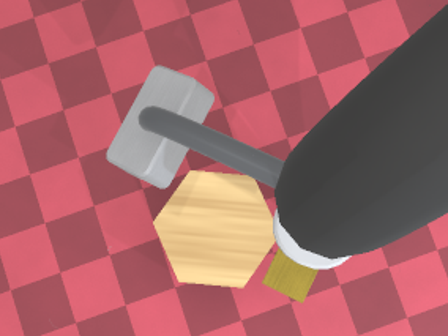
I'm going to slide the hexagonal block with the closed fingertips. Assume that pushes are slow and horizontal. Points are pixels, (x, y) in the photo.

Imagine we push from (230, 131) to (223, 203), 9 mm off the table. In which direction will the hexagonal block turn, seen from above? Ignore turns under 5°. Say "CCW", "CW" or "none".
none
